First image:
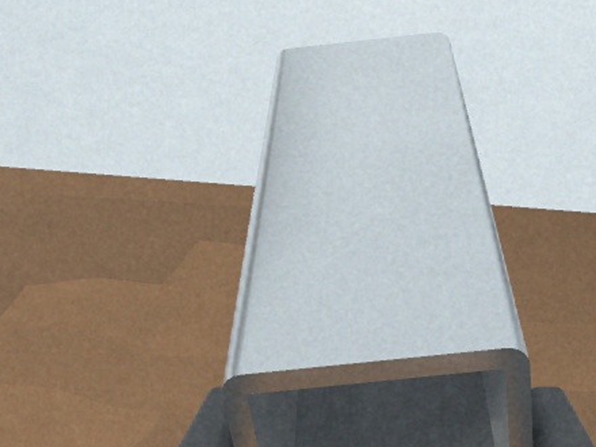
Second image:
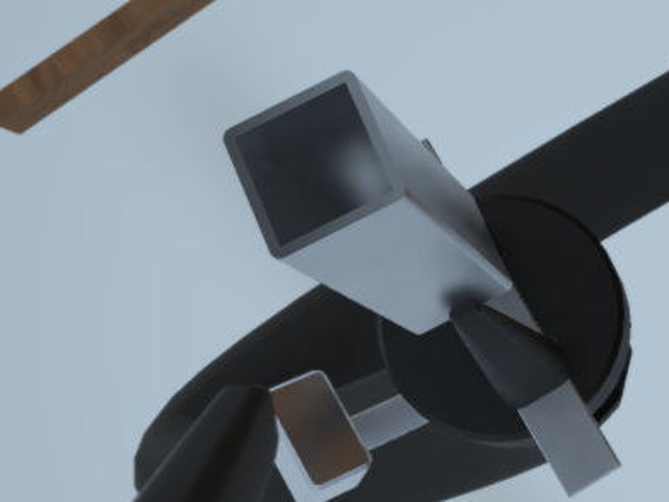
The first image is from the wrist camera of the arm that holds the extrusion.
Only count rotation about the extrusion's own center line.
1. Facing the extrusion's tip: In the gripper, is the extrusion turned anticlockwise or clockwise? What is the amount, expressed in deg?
Clockwise, 5.8°

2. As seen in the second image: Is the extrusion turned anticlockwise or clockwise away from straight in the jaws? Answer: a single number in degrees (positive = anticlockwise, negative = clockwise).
-5.8
